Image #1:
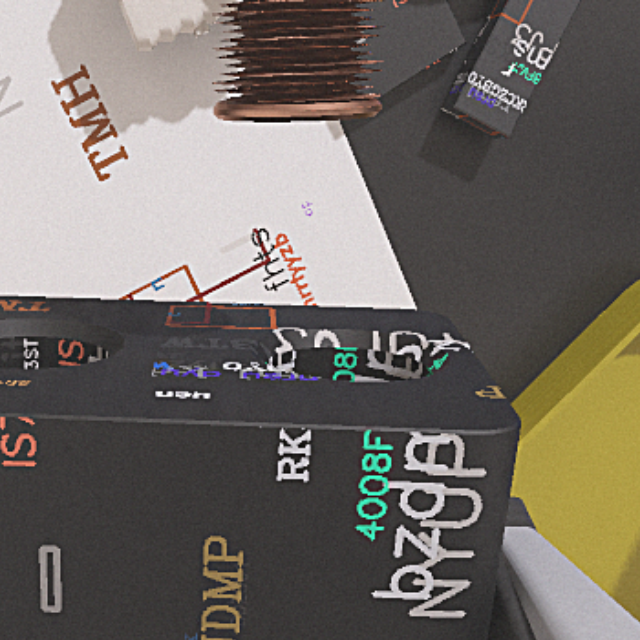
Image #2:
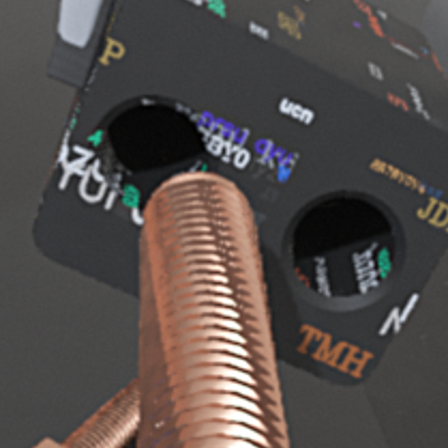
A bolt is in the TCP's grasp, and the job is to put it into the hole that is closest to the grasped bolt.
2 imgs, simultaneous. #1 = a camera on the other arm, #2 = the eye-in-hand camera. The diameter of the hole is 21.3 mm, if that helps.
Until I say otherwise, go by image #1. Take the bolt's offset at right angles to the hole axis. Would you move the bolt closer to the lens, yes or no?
No
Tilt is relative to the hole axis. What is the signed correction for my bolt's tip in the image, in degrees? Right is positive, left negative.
-2.8°
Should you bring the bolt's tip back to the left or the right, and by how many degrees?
The left, 2.8°
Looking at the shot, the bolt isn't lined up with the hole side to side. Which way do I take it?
Right
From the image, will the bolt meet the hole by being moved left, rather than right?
No
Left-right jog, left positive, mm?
-9 mm
